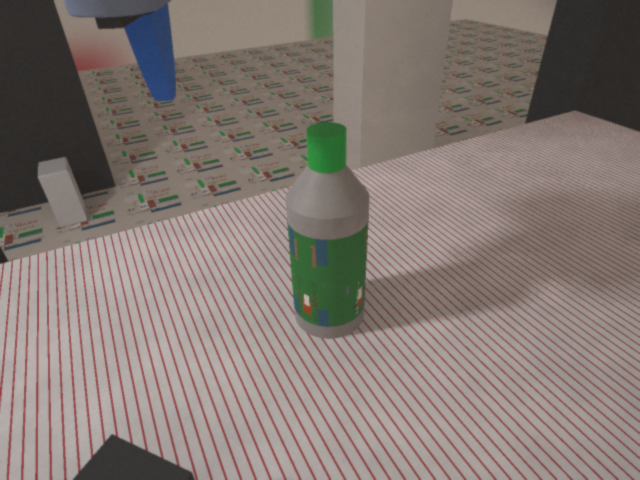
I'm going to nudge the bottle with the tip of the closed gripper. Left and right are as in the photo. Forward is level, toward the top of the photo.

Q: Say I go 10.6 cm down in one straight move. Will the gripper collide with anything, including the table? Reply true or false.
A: false
